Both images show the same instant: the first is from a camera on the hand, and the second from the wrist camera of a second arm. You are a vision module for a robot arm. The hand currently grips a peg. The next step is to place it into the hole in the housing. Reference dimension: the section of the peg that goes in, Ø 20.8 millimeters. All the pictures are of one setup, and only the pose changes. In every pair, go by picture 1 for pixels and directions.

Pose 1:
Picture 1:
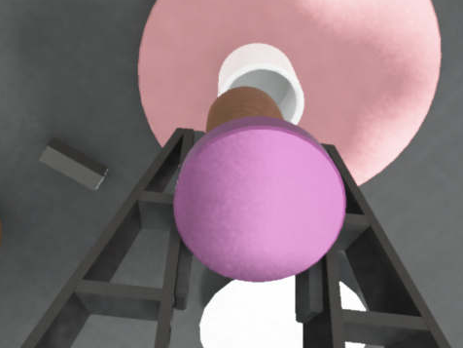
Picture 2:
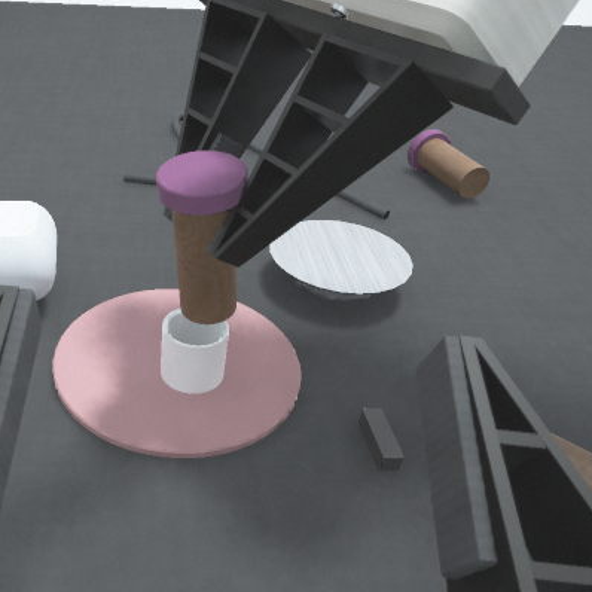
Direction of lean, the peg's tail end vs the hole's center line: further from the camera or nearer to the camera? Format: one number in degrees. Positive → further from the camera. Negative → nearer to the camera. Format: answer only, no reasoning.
-8

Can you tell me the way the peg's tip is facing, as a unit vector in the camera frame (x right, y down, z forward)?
[0.04, -0.30, 0.95]

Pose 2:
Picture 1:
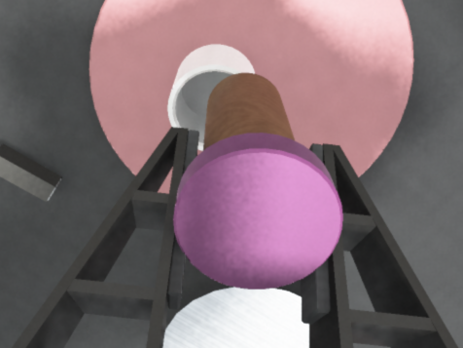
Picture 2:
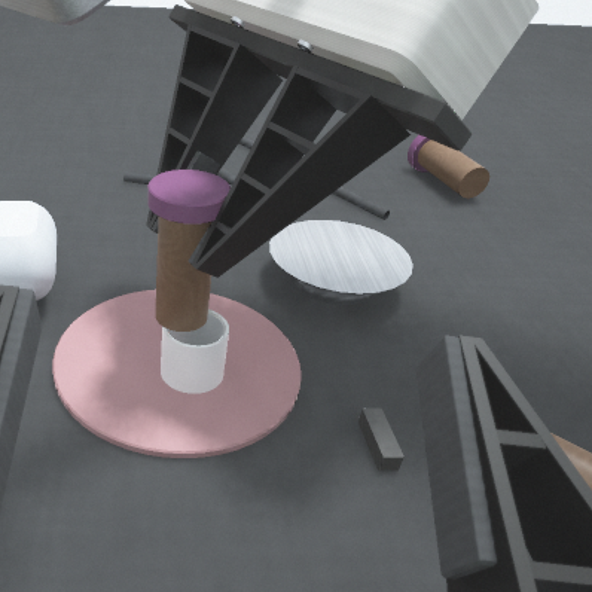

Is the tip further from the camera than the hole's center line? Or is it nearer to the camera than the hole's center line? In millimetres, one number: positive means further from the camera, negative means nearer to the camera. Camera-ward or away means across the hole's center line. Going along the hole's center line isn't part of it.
-0.3

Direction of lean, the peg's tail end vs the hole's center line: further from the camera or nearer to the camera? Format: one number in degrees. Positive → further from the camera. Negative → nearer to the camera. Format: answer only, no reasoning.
0

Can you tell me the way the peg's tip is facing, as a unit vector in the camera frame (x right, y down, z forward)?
[0.04, -0.42, 0.91]

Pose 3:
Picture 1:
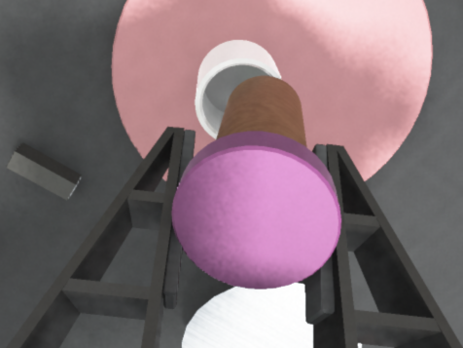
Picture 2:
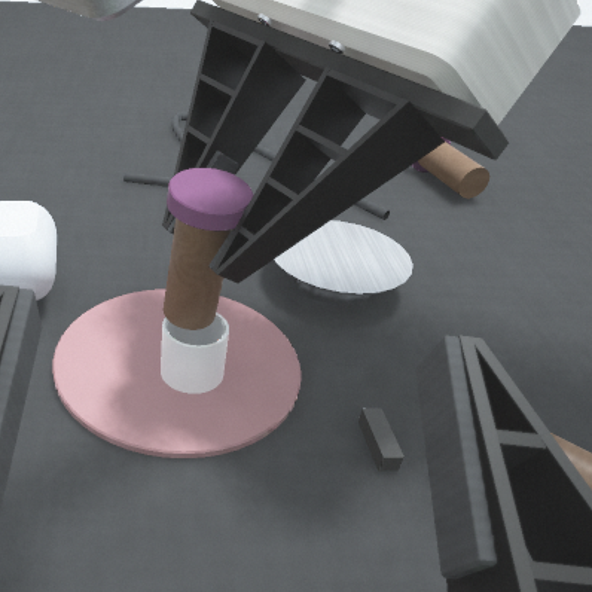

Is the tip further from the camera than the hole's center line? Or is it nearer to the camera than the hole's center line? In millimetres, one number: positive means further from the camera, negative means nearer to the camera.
2.8

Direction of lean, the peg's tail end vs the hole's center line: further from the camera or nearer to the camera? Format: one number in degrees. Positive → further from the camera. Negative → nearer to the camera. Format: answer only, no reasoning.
-2

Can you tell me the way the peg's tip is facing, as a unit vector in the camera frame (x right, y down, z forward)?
[0.15, -0.40, 0.91]

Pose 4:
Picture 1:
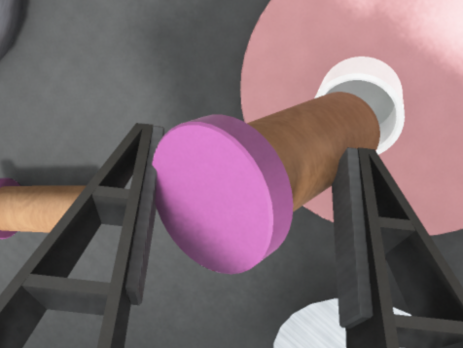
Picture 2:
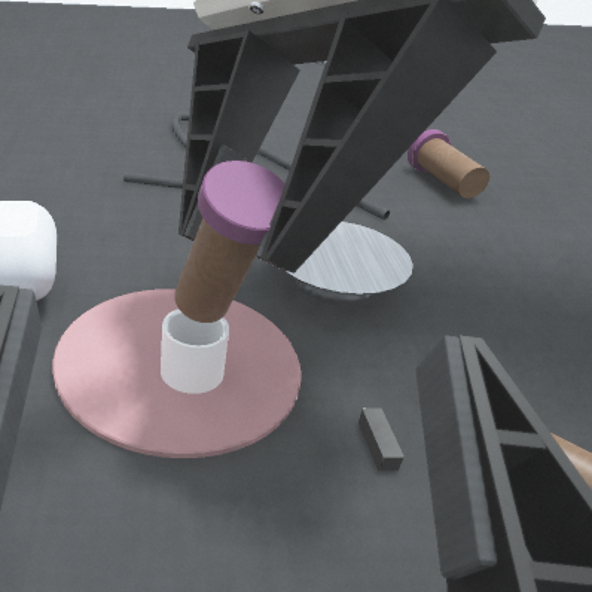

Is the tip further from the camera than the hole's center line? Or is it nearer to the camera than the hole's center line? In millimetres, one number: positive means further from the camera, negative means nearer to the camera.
-0.6

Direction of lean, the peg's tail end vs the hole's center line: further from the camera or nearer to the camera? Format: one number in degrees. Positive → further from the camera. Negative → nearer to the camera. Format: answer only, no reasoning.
-1

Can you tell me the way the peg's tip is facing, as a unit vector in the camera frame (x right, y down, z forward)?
[0.66, -0.24, 0.71]

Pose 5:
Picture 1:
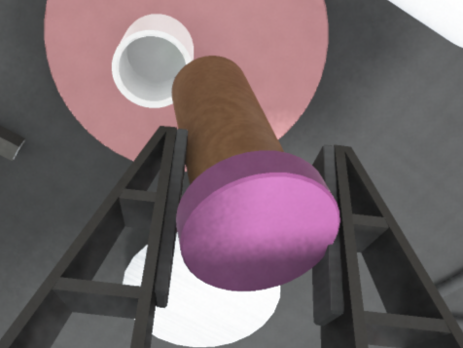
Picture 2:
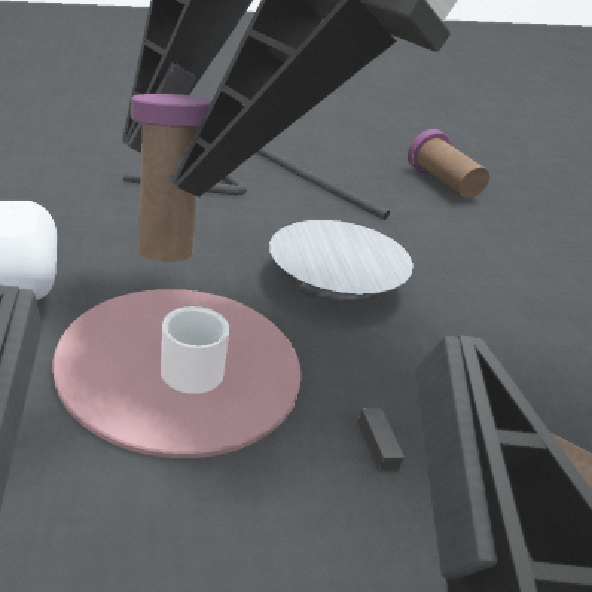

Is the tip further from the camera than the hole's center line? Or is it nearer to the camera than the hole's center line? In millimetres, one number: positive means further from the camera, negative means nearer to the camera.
-5.0

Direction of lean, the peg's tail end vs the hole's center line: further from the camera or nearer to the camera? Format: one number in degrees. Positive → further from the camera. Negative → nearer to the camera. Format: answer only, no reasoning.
6

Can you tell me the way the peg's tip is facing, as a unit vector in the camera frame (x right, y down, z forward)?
[-0.15, -0.55, 0.82]

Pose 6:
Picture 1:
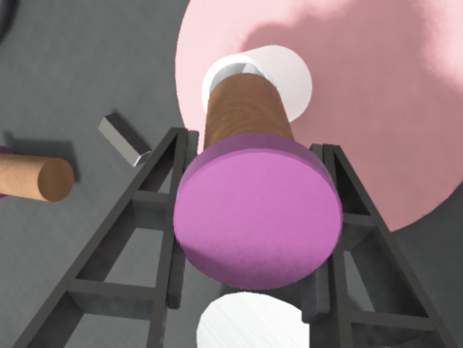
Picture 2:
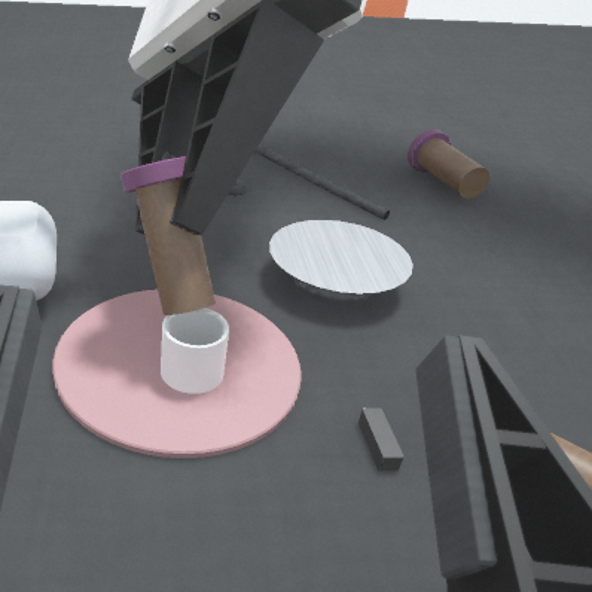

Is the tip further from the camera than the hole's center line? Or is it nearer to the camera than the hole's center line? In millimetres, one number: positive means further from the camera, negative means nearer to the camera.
-4.1

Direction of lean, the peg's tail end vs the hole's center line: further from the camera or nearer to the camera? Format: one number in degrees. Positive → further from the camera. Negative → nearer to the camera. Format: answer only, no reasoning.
-26

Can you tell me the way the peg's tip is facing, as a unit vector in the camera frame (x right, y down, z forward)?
[0.04, -0.42, 0.91]
